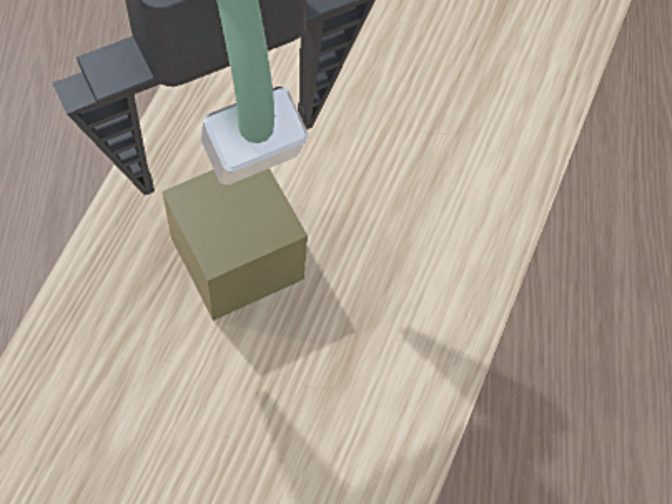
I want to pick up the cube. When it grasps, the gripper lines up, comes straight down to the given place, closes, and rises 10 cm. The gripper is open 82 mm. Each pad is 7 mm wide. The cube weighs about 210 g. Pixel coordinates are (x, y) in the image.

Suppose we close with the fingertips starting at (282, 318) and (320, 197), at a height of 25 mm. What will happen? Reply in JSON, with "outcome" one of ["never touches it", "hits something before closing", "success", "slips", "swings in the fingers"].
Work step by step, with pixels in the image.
Way in: clear.
The fingers overlap it by 36 mm from their tips.
They meet a corner or a slope.
That's too steep for friction to hold.
Answer: {"outcome": "slips"}
